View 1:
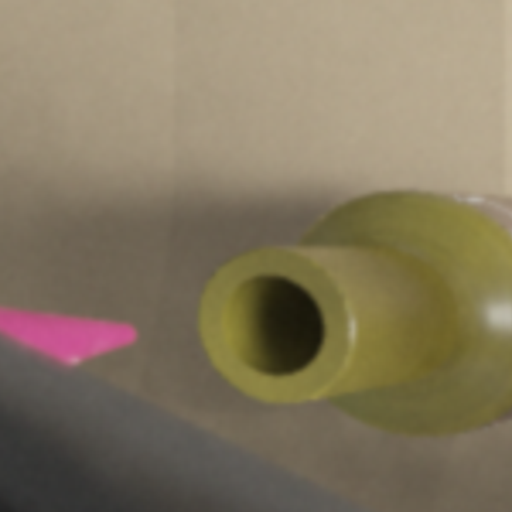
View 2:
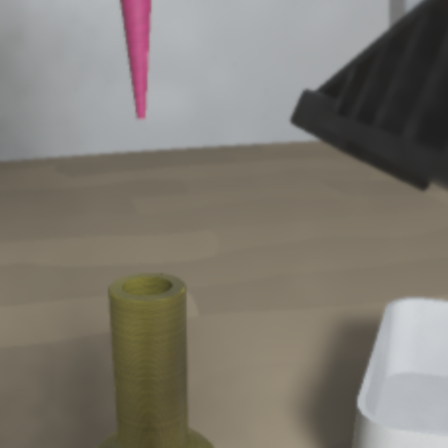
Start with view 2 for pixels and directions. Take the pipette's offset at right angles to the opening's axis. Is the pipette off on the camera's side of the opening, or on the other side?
the other side
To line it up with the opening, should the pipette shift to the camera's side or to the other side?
the camera's side
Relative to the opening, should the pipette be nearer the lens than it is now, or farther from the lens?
Nearer
